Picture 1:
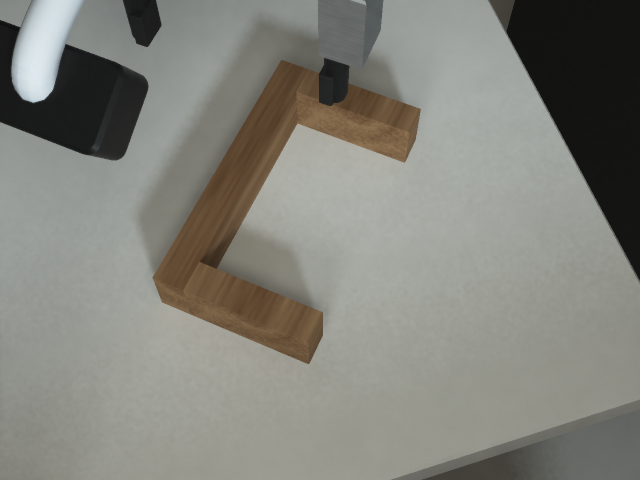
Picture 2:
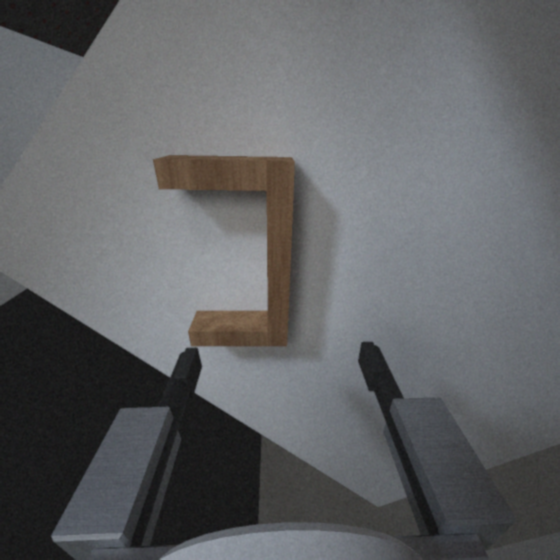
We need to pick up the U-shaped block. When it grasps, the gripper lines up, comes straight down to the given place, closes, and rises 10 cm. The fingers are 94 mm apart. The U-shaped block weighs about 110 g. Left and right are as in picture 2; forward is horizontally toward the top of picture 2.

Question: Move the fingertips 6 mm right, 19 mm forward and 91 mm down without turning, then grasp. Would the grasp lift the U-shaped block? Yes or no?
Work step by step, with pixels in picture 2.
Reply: Open fingertips: [229, 260] and [339, 257]
Their height above the table: 17 mm
Way in: clear.
The fingers overlap it by 16 mm from their tips.
Width at the pads: 18 mm
Once gripped, the pads press on it head-on.
Weight: about 110 g
Center of mass: [253, 262], 22 mm horizontally from the middle of where it's gripped
The pads can hold that.
Answer: Yes

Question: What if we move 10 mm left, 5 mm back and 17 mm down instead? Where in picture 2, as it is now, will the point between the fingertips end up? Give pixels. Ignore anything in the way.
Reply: [264, 340]

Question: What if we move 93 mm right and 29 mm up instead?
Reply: [466, 393]

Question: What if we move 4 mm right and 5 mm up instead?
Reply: [287, 360]

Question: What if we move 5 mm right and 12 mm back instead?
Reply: [287, 367]

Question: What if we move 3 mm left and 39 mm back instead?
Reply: [275, 396]

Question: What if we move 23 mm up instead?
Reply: [281, 387]

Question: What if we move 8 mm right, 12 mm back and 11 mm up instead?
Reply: [293, 383]

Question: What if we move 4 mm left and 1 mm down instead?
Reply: [273, 353]
